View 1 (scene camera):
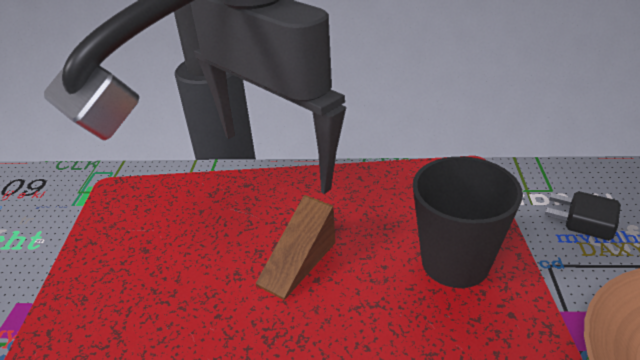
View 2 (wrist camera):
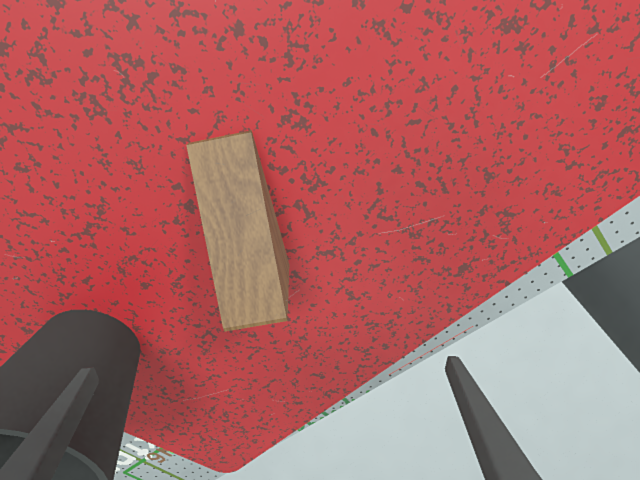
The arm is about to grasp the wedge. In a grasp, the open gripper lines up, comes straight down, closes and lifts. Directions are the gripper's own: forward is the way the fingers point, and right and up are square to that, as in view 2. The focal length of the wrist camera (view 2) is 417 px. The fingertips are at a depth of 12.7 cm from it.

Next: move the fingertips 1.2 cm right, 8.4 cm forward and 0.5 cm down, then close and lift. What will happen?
It's held firmly, and lifts cleanly.

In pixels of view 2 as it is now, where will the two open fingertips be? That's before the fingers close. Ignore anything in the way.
(197, 237) and (417, 233)

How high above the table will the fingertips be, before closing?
0.9 cm
